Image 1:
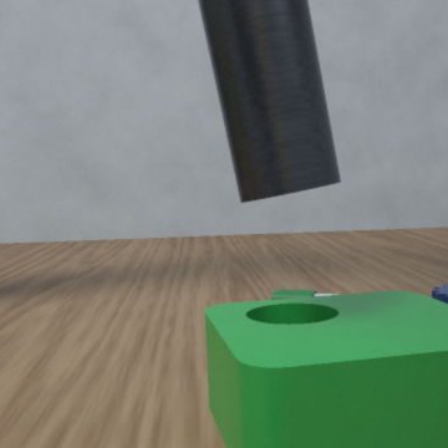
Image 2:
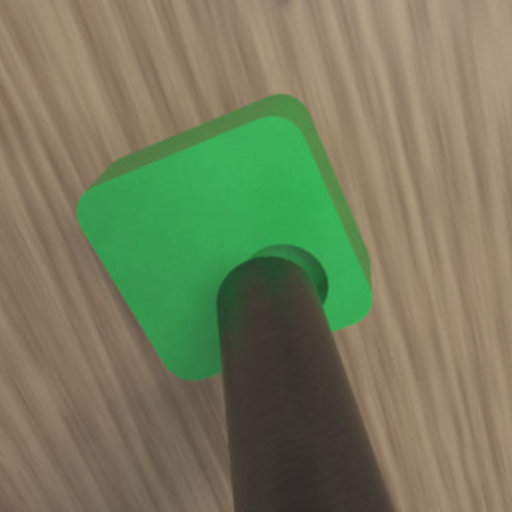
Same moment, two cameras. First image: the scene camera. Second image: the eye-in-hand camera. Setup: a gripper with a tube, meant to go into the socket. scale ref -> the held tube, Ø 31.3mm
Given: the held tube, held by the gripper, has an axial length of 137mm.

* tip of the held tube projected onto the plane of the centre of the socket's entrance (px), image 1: [293, 321]
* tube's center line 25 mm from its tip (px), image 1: [274, 109]
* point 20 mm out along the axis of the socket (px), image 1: [291, 254]
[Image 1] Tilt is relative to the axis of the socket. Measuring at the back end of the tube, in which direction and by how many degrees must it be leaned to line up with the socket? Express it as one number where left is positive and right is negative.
-10°
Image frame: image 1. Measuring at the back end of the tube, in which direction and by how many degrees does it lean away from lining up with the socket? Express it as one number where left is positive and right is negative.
+10°
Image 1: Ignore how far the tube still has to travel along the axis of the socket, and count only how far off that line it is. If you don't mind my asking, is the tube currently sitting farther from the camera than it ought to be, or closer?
closer
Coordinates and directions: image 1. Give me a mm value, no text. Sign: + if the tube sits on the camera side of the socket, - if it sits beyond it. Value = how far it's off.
12
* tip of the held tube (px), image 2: [268, 304]
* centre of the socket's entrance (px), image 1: [292, 313]
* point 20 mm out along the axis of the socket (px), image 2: [280, 310]
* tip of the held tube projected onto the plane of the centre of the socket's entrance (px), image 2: [278, 254]
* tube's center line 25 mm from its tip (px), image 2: [276, 341]
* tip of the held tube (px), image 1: [290, 192]
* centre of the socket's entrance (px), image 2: [284, 285]
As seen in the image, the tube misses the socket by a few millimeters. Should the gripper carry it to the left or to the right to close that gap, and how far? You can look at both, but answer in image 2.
To the right, 4 mm
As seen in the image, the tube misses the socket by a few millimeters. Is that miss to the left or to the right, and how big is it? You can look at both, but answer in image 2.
To the left, 4 mm
